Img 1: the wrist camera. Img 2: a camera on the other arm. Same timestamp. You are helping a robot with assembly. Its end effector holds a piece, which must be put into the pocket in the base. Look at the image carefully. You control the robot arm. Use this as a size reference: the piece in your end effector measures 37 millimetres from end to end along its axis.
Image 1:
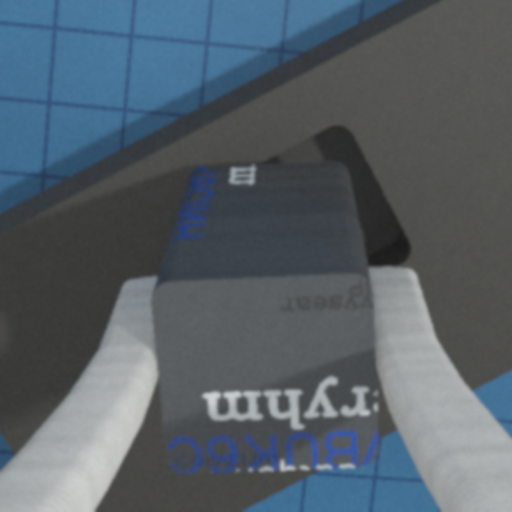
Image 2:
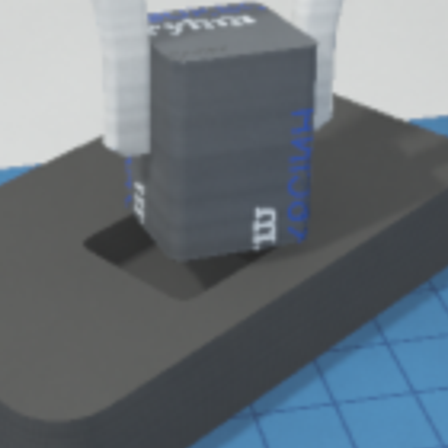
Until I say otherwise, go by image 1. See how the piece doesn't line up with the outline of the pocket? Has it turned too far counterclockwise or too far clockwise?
clockwise
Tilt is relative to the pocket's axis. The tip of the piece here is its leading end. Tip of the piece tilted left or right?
Right
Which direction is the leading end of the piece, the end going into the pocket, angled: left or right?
right
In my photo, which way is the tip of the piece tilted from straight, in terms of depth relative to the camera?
Toward the camera
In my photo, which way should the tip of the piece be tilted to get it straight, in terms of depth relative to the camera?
Away from the camera
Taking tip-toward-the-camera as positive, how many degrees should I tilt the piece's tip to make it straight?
-5 degrees
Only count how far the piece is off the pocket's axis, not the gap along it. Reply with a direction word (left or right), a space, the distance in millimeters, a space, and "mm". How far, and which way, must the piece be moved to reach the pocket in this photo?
right 6.9 mm
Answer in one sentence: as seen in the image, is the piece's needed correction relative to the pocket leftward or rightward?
Its needed correction is rightward.
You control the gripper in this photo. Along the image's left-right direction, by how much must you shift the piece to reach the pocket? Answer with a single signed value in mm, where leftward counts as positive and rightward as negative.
-6.9 mm
